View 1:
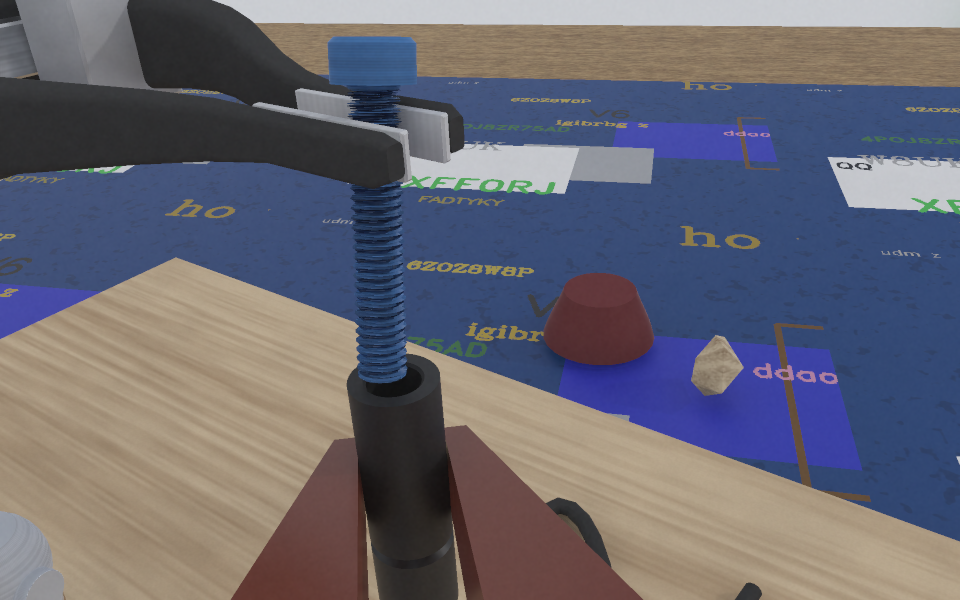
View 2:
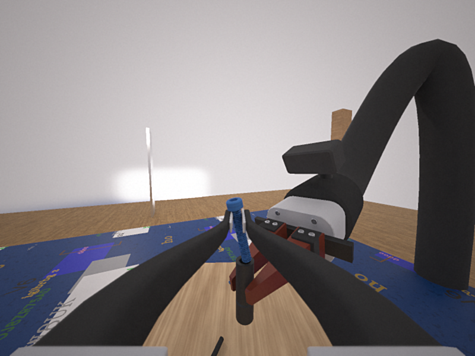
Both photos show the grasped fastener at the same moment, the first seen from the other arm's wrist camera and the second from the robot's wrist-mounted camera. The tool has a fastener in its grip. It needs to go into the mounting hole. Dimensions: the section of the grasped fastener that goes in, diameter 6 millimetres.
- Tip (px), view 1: (382, 374)
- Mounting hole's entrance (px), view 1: (393, 378)
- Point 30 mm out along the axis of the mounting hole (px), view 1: (364, 136)
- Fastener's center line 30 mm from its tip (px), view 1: (374, 116)
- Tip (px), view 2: (246, 259)
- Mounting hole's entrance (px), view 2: (244, 260)
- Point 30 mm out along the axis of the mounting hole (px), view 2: (245, 212)
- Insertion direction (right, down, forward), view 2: [0.00, 1.00, 0.09]
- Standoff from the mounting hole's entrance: 1.0 mm
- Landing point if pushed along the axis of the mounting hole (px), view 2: (246, 260)
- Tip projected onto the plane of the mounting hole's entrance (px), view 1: (383, 381)
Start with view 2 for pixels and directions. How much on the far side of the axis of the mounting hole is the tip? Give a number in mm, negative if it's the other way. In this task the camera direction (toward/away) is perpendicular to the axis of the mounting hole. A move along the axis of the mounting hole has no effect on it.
-0.6
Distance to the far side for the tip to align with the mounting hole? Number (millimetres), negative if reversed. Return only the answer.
0.6
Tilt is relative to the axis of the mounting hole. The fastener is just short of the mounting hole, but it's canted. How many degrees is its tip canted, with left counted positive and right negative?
-11°
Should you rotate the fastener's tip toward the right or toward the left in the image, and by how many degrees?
Toward the left, 11°
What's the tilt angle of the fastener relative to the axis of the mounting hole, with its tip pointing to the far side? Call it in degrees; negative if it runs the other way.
6
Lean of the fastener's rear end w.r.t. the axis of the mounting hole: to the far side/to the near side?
Near side
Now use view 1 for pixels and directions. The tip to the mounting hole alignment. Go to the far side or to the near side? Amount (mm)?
Far side, 0.3 mm
